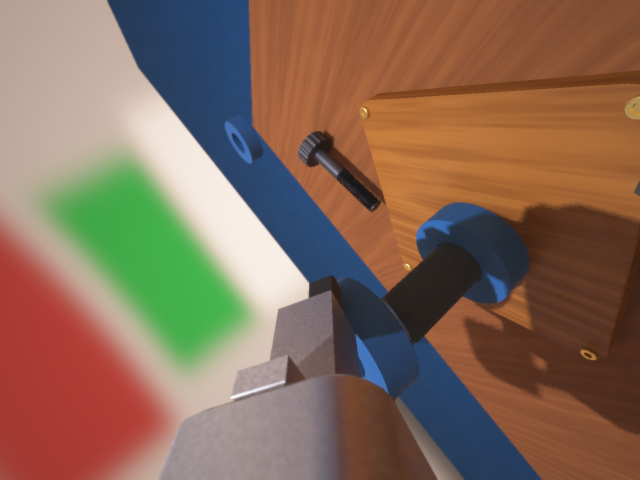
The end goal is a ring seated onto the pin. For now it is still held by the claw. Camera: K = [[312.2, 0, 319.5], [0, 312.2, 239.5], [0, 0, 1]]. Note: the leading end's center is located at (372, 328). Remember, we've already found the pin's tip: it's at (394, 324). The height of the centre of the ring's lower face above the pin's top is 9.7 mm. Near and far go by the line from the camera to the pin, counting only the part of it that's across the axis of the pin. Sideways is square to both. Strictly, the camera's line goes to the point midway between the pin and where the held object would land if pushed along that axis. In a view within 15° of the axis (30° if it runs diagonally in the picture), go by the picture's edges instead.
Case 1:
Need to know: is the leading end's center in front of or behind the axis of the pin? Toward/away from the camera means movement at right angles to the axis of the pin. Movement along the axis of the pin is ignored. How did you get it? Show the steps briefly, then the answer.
Leading end at (372, 328), pin at (394, 324)
Gap along the axis ≈ 9.7 mm
Pushed straight on, it lands at (388, 313)
Its miss has a component of 4.0 px toward the viewer
Scale that way ≈ 0.74 px/mm
Offset = 4.0 / 0.74 = 5.4 mm
So: in front
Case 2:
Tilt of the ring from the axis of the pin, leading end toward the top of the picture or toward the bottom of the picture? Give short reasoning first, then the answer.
Leading end at (372, 328)
10 mm back along its center line: (354, 342)
If it were straight, that would be at (355, 345)
The difference has a component of 2.4 px toward the top of the picture
At about 2.61 px/mm, that's 2.4 / 2.61 = 0.9 mm
Its back end leans asin(0.9 / 10) = 5° that way, so its leading end points toward the bottom of the picture
So: down
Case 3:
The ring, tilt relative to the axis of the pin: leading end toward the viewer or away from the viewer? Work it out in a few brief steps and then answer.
Leading end at (372, 328)
10 mm back along its center line: (354, 342)
If it were straight, that would be at (355, 345)
The difference has a component of 0.5 px toward the viewer
At about 0.48 px/mm, that's 0.5 / 0.48 = 1.0 mm
Its back end leans asin(1.0 / 10) = 6° that way, so its leading end points away from the viewer
So: away
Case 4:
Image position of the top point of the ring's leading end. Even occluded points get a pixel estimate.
(337, 282)
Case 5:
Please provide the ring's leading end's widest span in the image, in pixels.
127 px
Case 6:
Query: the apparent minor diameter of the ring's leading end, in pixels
43 px
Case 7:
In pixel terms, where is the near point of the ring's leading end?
(390, 310)
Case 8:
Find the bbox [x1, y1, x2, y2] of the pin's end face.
[377, 306, 411, 342]
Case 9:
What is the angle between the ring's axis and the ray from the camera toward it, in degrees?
69°
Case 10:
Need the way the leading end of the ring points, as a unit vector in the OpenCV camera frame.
[0.81, -0.46, 0.37]
